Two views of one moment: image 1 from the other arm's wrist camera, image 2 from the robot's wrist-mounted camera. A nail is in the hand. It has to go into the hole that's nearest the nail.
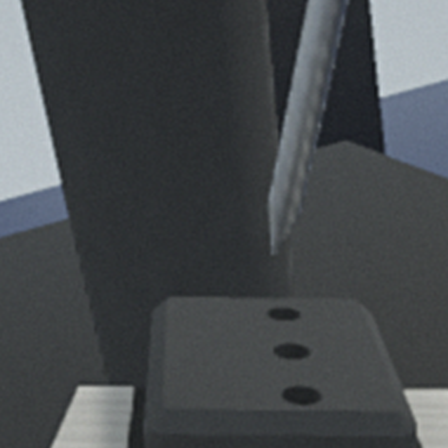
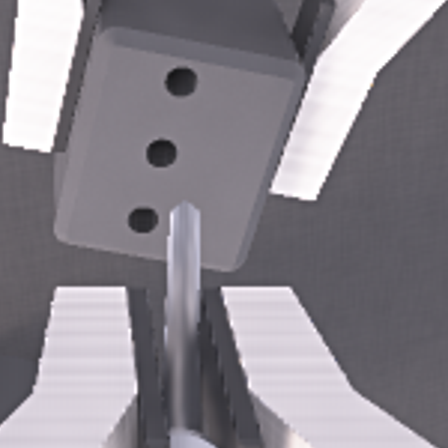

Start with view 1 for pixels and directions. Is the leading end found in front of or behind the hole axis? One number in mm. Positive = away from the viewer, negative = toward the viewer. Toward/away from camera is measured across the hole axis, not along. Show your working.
View 1: leading end at x=275, y=253, hole at x=291, y=351
View 2: leading end at x=185, y=202, hole at x=161, y=153
Let g be the gap along the axis, d the offset away from view 1's camera, and s the offset to the right in view 1
s ≈ -3.1 mm
In view 1 it looks 12.7 mm out along the axis: 0.9 g + 0.43 d + 0.01 s = 12.7
In view 2 it looks 8.0 mm out along the axis: 0.46 g + 0.79 d - 0.41 s = 8.0
Solving: g = 14.0 mm, d = 0.4 mm
=> 0.4
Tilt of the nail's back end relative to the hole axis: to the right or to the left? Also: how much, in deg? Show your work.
Leading end at x=275, y=253
30 mm back along its center line: x=323, y=22
If it were straight, that would be at x=288, y=12
The difference has a component of 35.7 px to the right
At about 8.63 px/mm, that's 35.7 / 8.63 = 4.1 mm
Its back end leans asin(4.1 / 30) = 8° that way, so its leading end points to the left
=> Right, 8°
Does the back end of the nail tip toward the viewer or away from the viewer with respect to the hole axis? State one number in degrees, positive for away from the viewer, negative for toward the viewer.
-7
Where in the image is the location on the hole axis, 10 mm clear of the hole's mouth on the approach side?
x=296, y=283
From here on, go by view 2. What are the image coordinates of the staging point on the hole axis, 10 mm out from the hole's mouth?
x=165, y=182
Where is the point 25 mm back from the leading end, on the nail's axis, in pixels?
x=184, y=266
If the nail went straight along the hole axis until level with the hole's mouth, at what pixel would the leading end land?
x=178, y=160
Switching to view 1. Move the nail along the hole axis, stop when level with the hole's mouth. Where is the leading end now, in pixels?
x=269, y=348
